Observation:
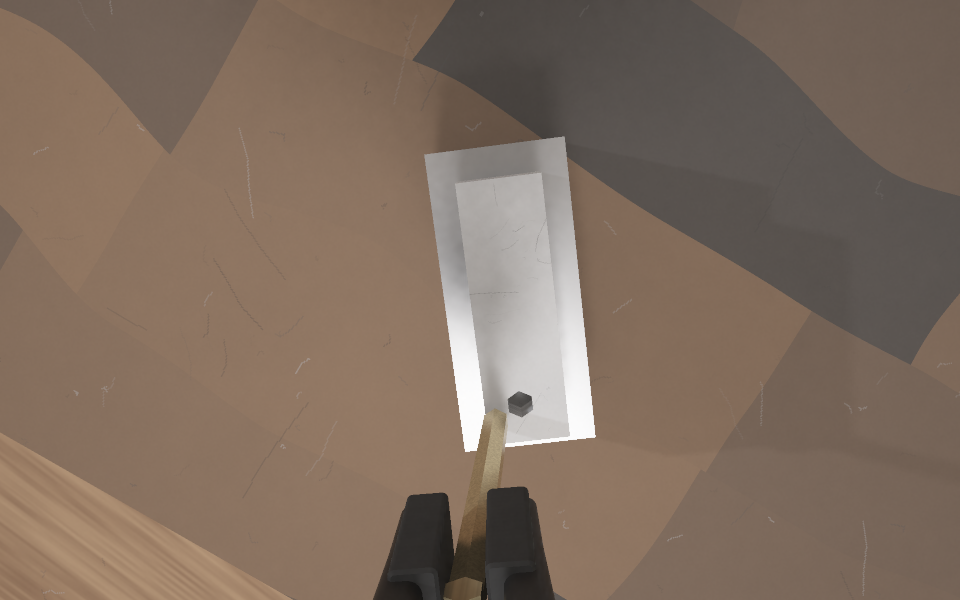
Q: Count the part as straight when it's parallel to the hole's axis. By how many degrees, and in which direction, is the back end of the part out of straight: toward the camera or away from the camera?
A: 2°, away from the camera
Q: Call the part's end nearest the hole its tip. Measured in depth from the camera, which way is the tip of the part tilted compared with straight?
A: Toward the camera
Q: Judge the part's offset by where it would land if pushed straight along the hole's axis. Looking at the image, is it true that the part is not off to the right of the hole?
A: Yes
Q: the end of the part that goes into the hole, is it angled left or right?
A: right
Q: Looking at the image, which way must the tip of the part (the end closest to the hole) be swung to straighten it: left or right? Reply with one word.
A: left
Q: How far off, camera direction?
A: 3 mm too far from the camera.
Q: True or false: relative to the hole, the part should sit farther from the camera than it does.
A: False
